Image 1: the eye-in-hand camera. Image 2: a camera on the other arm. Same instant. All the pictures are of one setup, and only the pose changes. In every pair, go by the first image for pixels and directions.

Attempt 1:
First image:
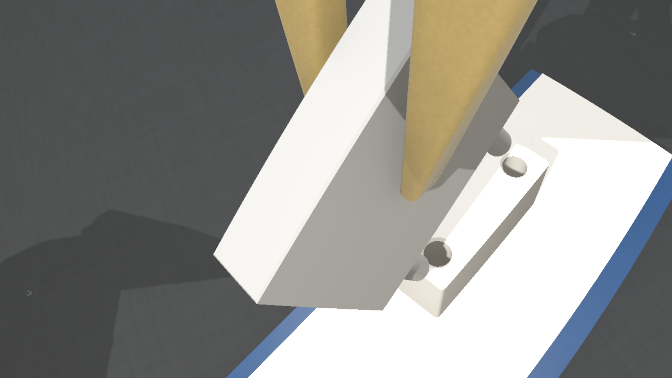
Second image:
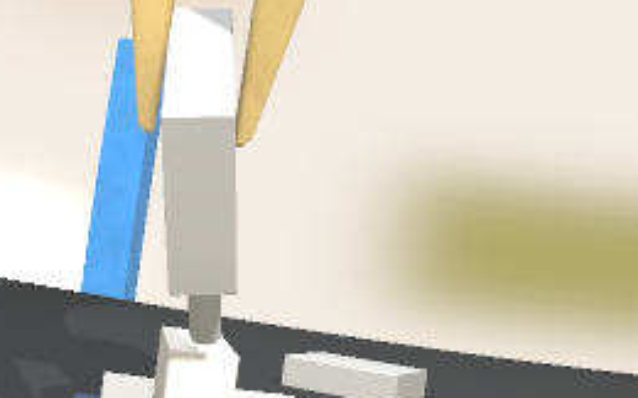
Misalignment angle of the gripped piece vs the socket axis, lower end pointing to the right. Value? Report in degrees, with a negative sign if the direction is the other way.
23
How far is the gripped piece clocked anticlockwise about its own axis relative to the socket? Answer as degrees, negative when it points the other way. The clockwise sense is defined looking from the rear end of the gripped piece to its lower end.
-2
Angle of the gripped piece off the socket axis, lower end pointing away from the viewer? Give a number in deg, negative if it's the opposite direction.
25
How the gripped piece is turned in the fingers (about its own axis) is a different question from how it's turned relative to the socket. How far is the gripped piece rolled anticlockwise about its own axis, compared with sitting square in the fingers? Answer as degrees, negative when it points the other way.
1
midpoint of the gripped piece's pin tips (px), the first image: (458, 206)
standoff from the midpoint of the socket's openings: 12.2 mm

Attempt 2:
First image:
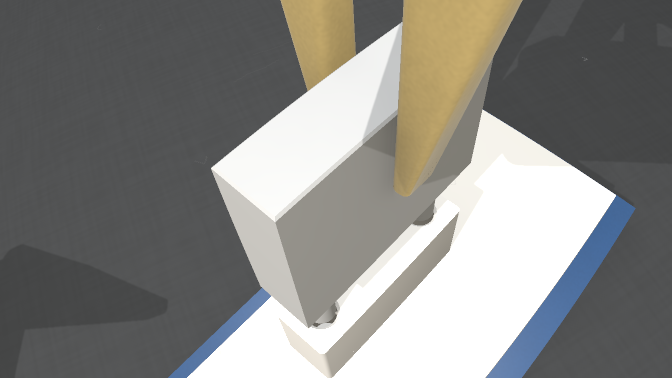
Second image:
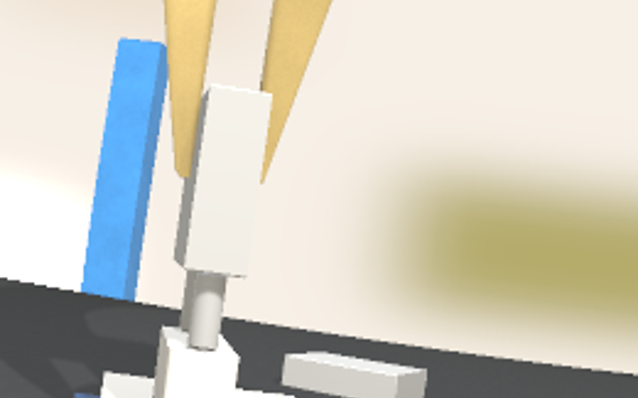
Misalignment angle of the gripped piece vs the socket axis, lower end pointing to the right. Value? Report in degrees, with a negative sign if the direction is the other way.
0
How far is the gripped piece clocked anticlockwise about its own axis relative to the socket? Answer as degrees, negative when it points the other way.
0
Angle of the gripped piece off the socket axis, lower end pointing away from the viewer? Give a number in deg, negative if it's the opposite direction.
0
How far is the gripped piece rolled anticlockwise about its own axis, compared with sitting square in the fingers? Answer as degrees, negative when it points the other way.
0
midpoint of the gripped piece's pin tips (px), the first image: (373, 258)
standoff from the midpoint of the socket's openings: 0.2 mm

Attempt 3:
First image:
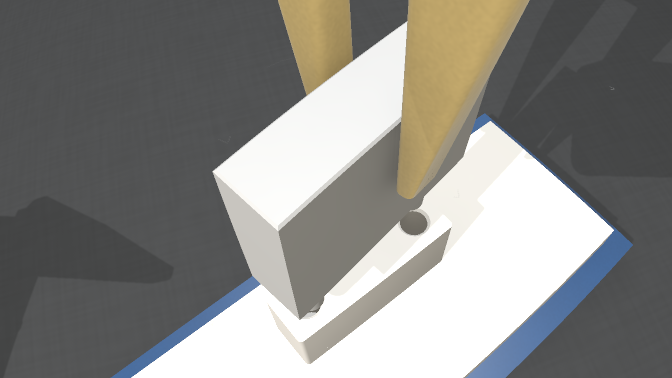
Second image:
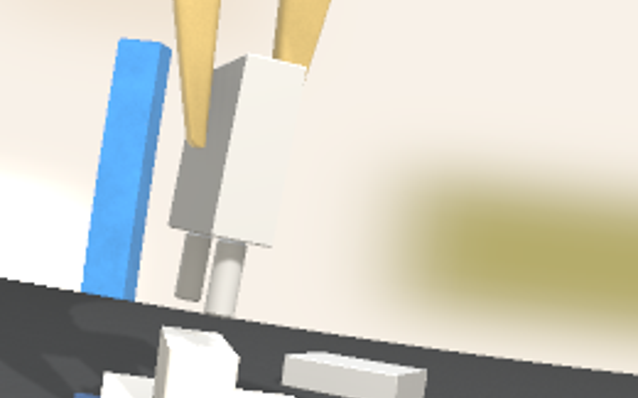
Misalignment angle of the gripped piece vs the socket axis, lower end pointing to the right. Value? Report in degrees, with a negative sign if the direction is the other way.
-2
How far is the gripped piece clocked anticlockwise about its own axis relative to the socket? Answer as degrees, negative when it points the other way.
8
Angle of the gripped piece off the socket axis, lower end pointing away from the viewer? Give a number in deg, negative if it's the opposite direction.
2
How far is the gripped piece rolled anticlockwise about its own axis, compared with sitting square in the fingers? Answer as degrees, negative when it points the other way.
0
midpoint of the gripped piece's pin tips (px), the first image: (362, 246)
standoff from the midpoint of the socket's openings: 7.4 mm

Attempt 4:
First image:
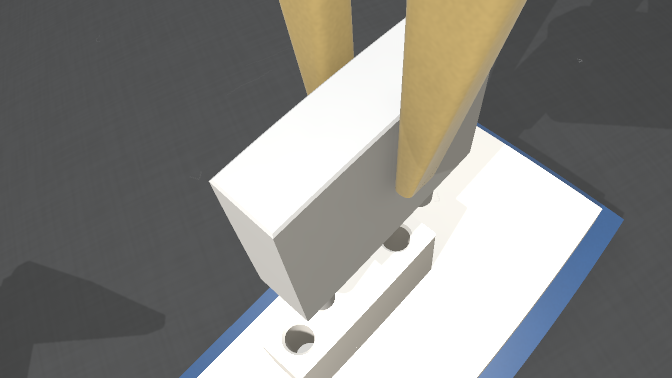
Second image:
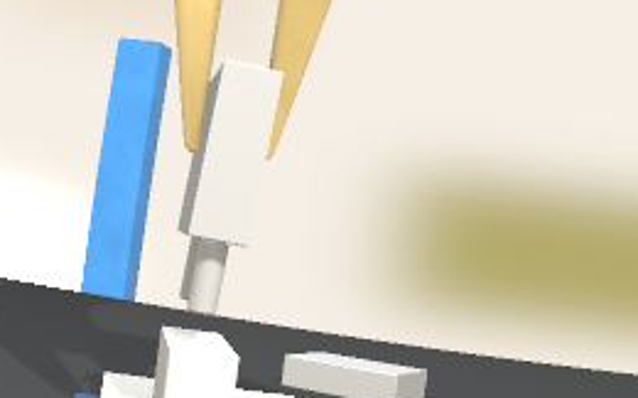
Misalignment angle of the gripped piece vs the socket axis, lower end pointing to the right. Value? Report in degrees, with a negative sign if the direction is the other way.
-2
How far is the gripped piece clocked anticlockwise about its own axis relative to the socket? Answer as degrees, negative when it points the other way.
0
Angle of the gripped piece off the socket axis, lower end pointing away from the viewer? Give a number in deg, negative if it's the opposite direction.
3
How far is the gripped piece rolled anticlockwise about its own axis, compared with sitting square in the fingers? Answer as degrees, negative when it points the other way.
0
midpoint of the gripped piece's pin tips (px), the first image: (372, 245)
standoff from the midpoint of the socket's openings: 6.8 mm

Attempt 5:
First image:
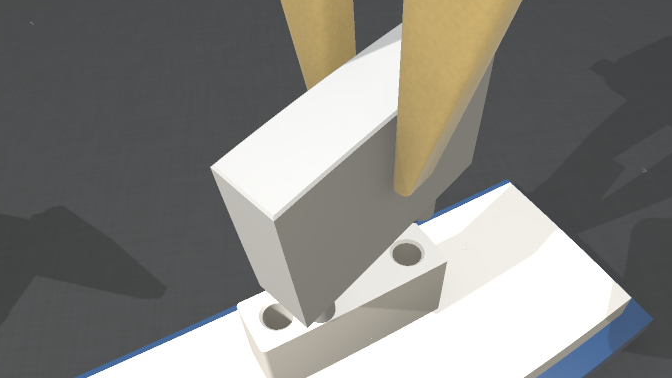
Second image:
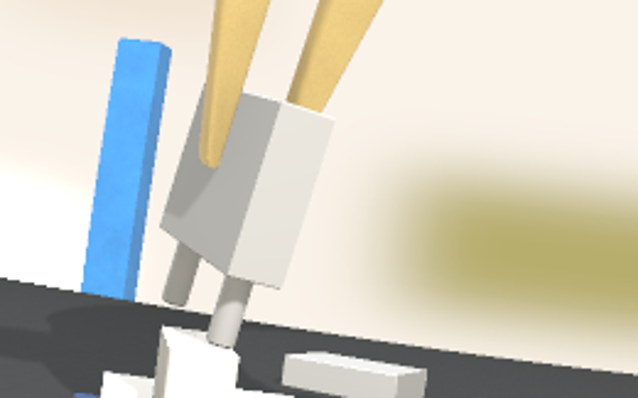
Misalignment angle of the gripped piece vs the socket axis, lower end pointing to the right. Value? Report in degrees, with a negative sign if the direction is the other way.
1
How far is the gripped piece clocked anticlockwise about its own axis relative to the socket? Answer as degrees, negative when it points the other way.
17
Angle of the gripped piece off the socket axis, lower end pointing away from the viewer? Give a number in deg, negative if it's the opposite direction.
11
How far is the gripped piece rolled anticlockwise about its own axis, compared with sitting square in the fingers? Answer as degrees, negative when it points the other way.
0
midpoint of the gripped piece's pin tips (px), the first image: (373, 258)
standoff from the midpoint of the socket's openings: 3.2 mm
